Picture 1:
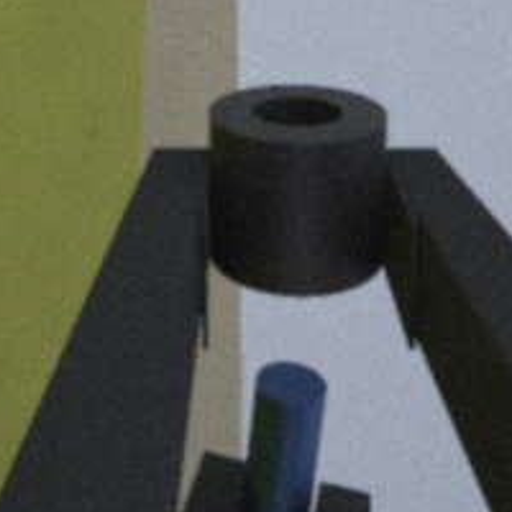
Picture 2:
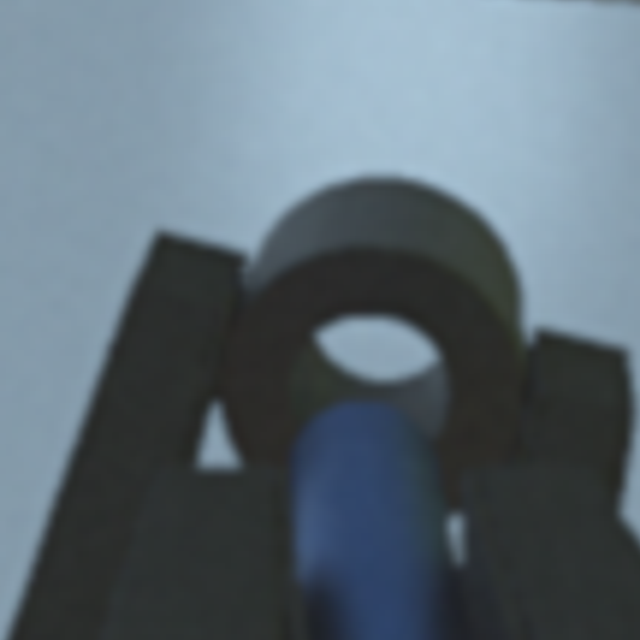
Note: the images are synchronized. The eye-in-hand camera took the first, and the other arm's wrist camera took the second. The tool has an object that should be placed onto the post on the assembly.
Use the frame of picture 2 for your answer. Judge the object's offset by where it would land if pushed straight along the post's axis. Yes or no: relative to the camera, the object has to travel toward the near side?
Yes
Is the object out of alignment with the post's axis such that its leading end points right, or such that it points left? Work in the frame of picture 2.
left
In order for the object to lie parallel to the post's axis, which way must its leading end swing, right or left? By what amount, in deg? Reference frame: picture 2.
6° right
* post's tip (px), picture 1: (291, 382)
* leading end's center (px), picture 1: (295, 255)
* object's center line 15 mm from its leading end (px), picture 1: (297, 154)
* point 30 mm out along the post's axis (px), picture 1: (314, 192)
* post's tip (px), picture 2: (363, 472)
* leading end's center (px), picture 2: (370, 393)
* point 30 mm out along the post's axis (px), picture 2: (347, 339)
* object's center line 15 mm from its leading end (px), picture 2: (379, 333)
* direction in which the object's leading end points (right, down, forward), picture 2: [-0.12, 0.20, -0.97]
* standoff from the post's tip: 20.7 mm
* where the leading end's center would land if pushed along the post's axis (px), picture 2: (383, 491)
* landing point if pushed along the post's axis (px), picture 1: (280, 385)
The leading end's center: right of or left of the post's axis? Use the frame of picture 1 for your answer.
left
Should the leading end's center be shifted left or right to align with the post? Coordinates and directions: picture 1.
right
